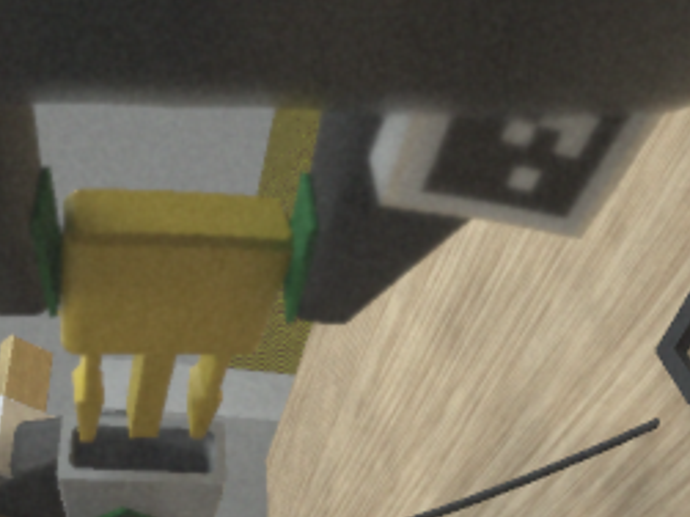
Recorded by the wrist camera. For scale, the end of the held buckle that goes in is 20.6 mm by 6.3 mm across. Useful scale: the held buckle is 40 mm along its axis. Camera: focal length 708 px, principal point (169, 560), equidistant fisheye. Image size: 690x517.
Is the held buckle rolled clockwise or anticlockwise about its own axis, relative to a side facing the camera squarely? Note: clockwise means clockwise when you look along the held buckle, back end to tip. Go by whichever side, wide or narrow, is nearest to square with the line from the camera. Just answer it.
Anticlockwise
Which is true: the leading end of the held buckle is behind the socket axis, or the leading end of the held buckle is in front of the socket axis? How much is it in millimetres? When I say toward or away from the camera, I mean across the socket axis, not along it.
Behind, 3.4 mm
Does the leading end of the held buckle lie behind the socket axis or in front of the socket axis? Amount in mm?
Behind, 3.4 mm
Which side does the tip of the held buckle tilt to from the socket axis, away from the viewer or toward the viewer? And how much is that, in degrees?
Toward, 4°
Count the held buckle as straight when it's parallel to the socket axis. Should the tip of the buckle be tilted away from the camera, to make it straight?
Yes
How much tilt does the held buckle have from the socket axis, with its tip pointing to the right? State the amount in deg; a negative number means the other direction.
-5
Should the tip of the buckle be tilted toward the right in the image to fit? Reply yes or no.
yes
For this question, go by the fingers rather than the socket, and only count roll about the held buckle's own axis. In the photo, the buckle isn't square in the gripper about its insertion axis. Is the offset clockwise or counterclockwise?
Counterclockwise
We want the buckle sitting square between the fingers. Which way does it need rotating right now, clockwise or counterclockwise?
It needs rotating clockwise, by 8°.
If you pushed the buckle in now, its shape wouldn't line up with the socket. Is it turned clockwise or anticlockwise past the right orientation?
It's turned anticlockwise past it.
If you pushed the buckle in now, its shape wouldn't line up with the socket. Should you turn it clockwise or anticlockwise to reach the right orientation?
Turn it clockwise.
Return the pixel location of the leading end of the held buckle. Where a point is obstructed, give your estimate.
(141, 421)
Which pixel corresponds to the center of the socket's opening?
(142, 448)
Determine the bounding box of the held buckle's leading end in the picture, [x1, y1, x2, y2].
[77, 403, 204, 441]
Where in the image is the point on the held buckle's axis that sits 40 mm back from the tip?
(182, 212)
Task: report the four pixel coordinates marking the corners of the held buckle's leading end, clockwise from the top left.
(77, 406), (199, 403), (204, 438), (80, 441)
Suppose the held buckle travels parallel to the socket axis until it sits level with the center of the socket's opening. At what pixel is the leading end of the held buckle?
(140, 428)
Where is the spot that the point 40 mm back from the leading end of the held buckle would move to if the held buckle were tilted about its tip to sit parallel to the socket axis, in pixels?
(147, 228)
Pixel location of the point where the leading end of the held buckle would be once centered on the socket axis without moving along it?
(142, 441)
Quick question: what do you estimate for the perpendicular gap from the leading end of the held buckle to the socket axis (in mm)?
3.4 mm
